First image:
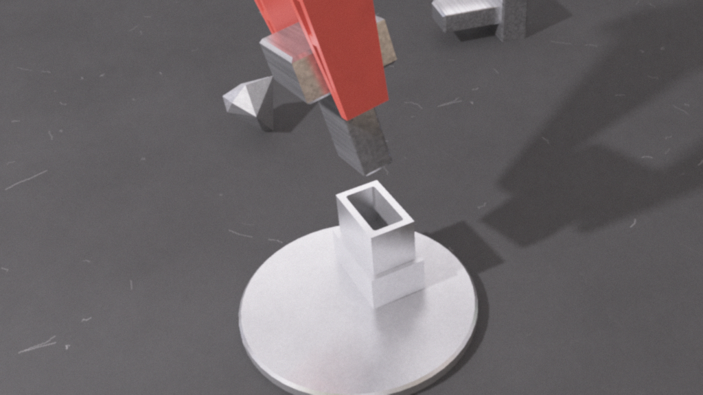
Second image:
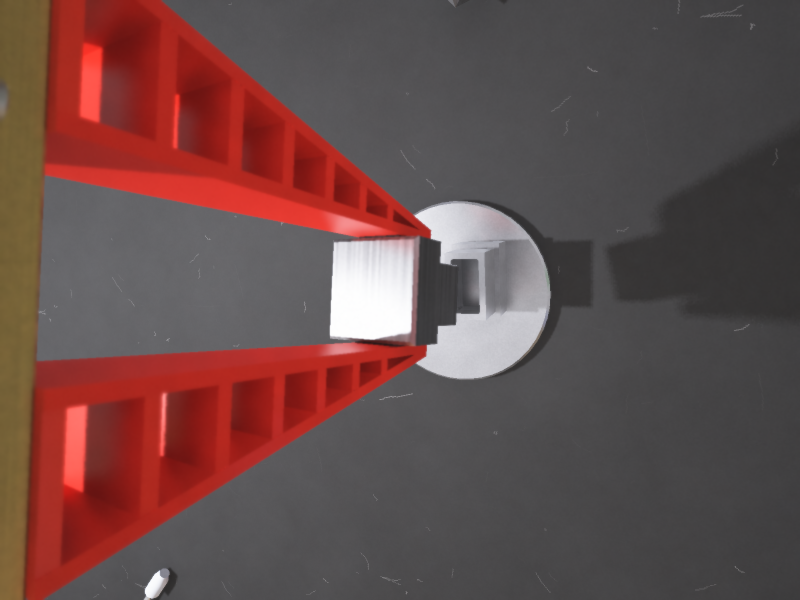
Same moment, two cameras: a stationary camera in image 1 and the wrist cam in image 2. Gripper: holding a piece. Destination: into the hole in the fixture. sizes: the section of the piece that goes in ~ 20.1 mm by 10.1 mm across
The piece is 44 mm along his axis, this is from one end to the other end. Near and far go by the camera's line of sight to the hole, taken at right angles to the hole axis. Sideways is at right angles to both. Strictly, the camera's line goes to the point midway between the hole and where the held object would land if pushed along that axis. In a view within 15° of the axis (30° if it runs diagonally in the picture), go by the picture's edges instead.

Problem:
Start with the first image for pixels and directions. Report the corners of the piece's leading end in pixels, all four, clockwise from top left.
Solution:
[341, 157], [365, 145], [390, 164], [366, 177]

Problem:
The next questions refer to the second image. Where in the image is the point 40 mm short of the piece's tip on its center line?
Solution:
[378, 290]

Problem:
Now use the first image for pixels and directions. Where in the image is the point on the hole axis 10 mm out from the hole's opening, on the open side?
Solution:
[372, 183]

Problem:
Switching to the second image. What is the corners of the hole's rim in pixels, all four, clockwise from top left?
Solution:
[450, 259], [478, 258], [480, 314], [452, 313]

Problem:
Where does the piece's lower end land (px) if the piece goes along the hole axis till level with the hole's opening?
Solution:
[461, 286]

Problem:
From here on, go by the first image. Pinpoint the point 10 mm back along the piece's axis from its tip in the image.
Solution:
[355, 133]

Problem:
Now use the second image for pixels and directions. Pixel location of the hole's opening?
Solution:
[465, 286]

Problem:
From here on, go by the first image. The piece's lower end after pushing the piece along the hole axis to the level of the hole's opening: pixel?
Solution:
[369, 209]

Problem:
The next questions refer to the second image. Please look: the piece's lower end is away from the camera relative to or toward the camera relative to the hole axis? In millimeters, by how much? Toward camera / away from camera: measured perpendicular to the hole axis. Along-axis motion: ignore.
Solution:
Away, 1 mm

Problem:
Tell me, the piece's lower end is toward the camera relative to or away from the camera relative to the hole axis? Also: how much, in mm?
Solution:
Away, 1 mm

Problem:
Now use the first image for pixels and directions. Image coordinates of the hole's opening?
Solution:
[373, 207]

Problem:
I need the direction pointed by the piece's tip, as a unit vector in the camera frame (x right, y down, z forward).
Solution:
[0.31, 0.81, 0.49]

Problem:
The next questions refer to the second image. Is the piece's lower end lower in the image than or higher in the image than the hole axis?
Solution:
Higher

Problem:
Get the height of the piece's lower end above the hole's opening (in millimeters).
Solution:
19 mm

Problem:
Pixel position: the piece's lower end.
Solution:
[445, 295]

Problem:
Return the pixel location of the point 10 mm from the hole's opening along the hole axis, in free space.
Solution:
[457, 291]

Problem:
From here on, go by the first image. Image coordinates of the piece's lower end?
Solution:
[365, 160]

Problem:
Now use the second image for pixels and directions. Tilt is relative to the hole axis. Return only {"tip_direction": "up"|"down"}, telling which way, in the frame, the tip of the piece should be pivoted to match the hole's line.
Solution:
{"tip_direction": "up"}

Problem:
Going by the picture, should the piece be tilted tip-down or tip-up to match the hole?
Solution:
tip-up

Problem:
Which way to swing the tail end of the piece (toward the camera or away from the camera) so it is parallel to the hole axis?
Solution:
Toward

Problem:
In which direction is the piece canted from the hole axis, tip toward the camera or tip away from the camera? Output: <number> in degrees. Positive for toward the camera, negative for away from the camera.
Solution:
2.4
